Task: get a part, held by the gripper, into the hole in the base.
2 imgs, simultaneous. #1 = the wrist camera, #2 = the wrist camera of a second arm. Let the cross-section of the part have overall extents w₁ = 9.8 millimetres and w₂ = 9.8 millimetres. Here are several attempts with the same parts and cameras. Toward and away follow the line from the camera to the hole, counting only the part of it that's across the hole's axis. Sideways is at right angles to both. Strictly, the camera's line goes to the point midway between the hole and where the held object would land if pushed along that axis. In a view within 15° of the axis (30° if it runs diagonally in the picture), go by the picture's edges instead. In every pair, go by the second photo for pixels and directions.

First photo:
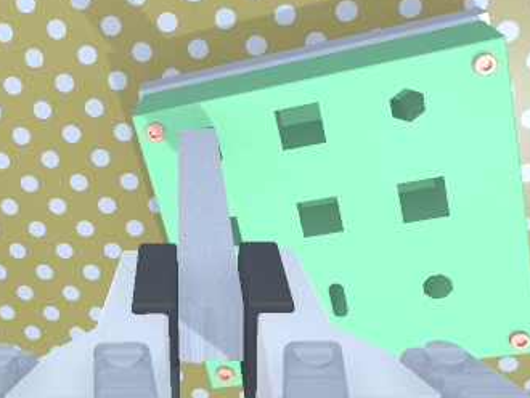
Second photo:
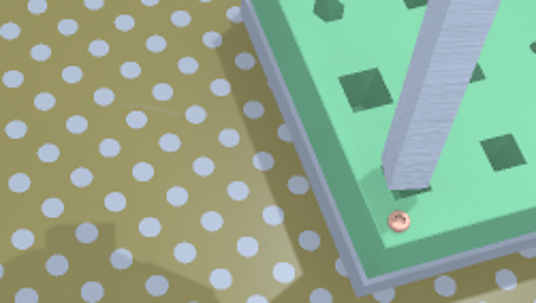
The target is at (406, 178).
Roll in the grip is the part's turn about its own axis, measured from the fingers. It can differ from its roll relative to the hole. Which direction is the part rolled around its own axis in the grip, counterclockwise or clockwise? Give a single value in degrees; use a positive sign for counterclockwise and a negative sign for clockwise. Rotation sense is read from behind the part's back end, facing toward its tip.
0
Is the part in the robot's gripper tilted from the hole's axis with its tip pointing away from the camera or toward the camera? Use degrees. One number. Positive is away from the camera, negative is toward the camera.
-5
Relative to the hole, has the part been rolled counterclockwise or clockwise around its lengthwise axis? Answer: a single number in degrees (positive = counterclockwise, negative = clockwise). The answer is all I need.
-13
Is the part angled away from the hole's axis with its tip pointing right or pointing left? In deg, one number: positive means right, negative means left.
6

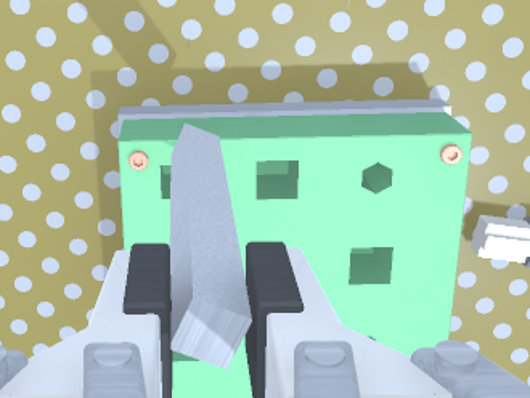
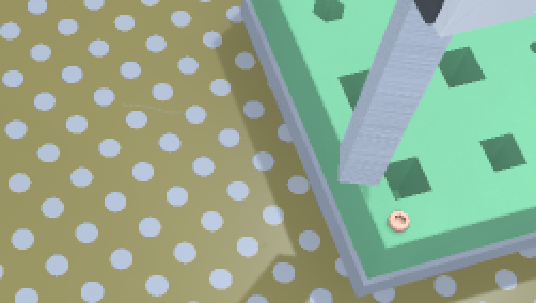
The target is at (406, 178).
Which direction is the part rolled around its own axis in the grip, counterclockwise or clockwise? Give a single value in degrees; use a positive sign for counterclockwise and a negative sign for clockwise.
-24
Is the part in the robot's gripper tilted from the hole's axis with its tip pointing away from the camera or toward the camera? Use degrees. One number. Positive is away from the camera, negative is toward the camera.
0
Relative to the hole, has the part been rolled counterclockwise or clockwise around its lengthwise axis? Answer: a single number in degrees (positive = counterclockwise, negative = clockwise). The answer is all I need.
-24
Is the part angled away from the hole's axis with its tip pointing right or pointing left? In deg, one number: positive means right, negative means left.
0

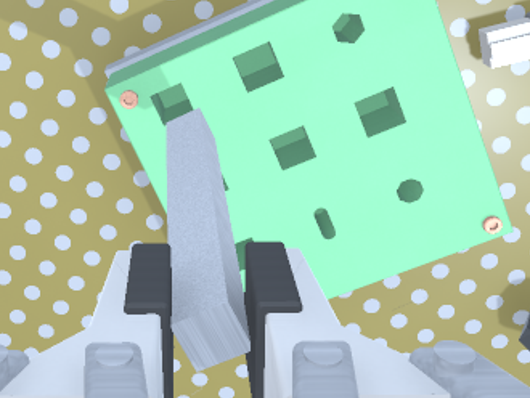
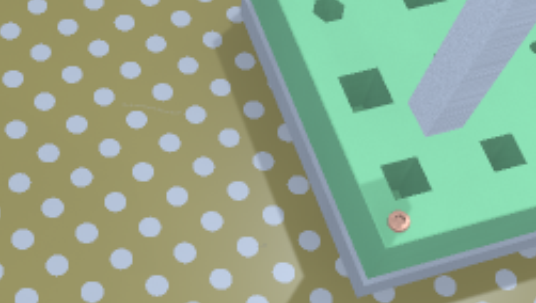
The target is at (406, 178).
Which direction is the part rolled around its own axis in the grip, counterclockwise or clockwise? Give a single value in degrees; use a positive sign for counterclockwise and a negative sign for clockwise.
25
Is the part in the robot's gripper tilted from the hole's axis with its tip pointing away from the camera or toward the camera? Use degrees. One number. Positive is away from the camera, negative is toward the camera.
-3
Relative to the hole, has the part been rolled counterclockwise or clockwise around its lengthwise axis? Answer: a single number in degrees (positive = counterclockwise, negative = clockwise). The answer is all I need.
2
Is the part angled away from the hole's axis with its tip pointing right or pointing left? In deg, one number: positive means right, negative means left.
-3
